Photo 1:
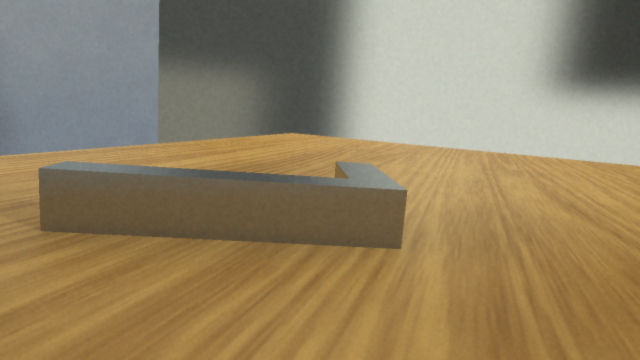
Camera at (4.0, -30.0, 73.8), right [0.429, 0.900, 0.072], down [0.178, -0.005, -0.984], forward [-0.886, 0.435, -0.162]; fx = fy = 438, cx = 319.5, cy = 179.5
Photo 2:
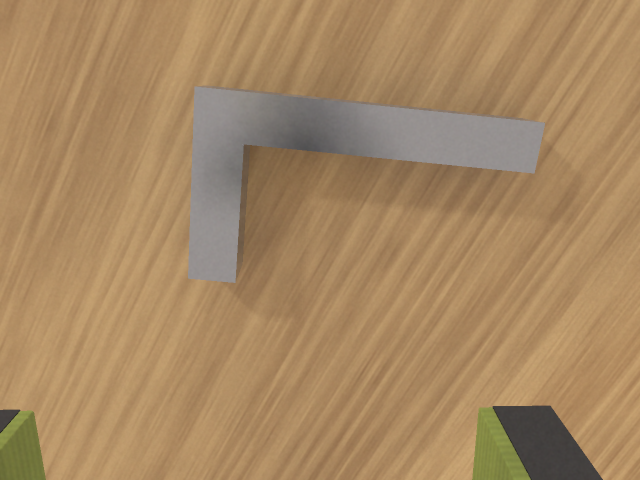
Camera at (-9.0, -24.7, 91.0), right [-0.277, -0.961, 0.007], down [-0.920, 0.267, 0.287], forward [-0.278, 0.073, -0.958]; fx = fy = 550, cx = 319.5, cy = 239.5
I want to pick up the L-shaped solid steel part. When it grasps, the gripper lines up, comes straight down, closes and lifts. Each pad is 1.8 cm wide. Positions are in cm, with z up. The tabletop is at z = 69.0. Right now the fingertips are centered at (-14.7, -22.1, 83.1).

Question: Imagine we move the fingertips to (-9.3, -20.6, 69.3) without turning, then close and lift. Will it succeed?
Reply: No

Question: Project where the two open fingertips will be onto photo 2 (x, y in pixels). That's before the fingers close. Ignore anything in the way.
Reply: (120, 113) and (309, 112)

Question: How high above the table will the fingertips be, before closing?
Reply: 0.3 cm

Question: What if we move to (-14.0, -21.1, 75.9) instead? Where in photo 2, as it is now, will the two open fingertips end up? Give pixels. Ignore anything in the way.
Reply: (121, 279) and (369, 277)
